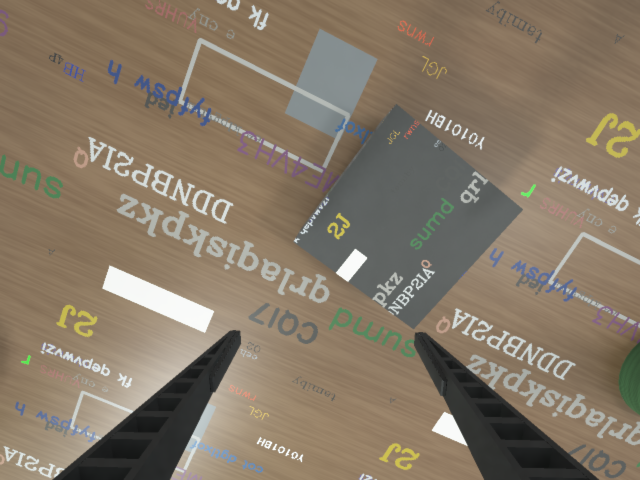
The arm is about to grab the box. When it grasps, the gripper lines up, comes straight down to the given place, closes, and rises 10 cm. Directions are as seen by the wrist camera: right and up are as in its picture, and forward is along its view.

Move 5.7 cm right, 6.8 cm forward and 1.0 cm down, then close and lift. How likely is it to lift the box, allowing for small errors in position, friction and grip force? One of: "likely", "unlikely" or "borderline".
unlikely

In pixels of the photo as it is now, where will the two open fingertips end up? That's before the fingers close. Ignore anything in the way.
[348, 317] and [461, 318]
